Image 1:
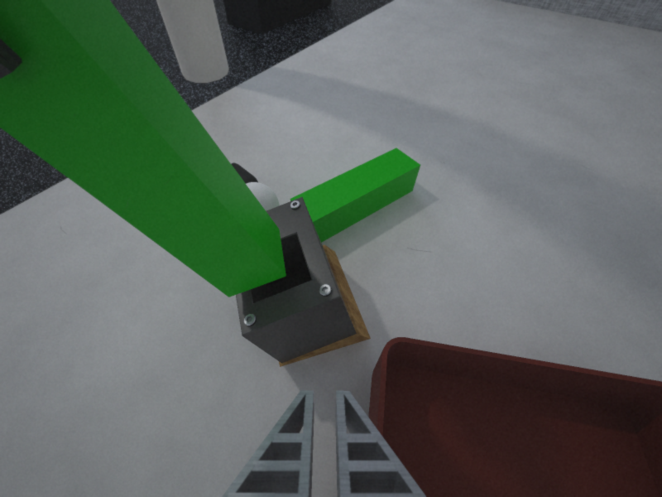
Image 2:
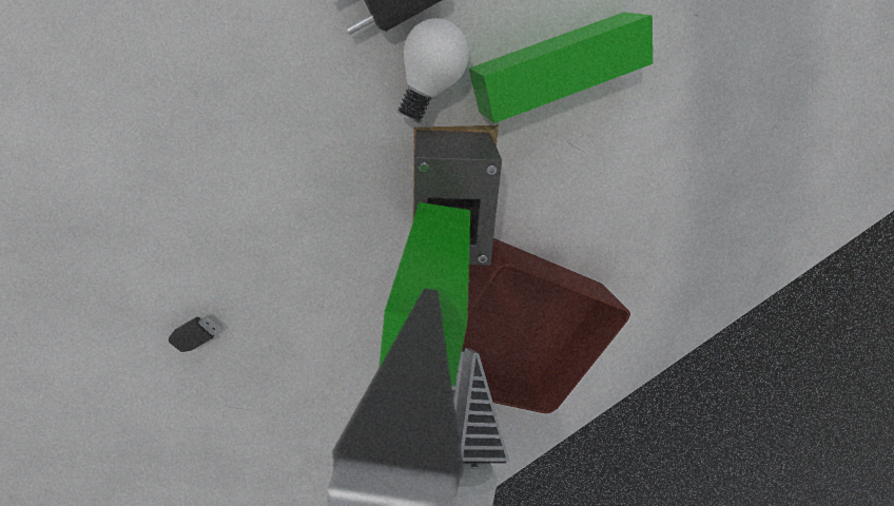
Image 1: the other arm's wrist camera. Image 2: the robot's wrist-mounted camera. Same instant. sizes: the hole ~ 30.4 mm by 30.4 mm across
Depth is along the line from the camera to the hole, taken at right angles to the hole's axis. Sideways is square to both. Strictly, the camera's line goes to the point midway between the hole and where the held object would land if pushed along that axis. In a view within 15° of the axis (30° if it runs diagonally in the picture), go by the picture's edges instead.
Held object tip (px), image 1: (255, 261)
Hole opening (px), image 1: (275, 265)
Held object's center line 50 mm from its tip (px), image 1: (186, 190)
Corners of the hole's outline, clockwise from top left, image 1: (243, 253), (296, 233), (311, 279), (252, 302)
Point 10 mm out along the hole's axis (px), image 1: (268, 255)
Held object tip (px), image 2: (441, 229)
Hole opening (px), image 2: (452, 222)
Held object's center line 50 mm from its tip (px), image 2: (434, 271)
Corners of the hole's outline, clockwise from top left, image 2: (427, 198), (480, 199), (476, 245), (426, 244)
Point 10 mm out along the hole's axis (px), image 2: (453, 230)
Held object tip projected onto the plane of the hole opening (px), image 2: (440, 222)
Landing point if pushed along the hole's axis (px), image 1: (262, 271)
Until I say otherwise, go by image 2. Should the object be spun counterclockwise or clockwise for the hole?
Counterclockwise
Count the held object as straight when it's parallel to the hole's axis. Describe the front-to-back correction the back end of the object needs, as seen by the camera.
Leaning away from the camera
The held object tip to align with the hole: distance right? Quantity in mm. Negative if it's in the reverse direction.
7
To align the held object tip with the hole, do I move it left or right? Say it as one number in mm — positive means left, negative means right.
-7
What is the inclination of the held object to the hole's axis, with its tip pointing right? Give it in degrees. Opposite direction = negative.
5
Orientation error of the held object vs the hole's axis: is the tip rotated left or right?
Right
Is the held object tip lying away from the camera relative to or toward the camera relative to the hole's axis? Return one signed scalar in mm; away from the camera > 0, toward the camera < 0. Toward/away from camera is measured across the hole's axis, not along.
-1
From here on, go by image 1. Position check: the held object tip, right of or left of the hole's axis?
Left
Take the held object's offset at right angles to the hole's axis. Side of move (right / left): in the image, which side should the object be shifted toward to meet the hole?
Right
